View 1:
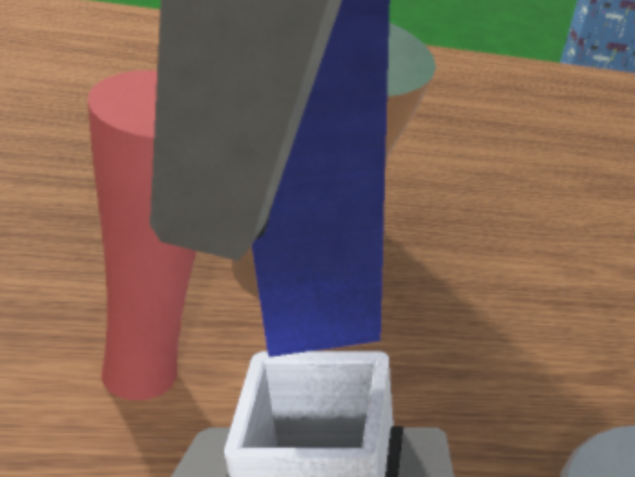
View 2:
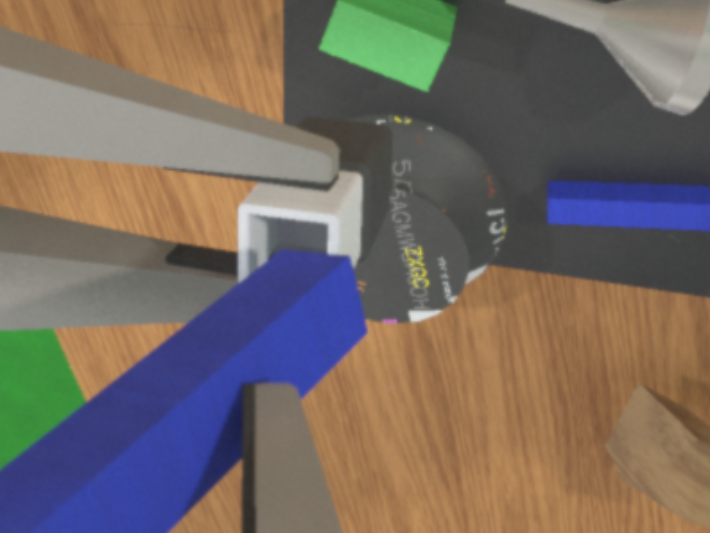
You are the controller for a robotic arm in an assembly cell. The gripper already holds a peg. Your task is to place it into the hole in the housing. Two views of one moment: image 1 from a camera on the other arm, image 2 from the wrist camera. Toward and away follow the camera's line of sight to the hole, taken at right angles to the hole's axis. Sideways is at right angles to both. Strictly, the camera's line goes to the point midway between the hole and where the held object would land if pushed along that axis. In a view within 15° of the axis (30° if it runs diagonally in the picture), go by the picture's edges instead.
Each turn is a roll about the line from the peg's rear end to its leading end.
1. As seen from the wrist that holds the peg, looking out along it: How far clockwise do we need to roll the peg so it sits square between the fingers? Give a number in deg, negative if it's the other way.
15

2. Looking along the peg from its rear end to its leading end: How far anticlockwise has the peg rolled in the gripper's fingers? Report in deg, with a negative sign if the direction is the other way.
15

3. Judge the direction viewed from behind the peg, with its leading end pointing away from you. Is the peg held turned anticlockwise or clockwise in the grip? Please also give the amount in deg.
15° anticlockwise
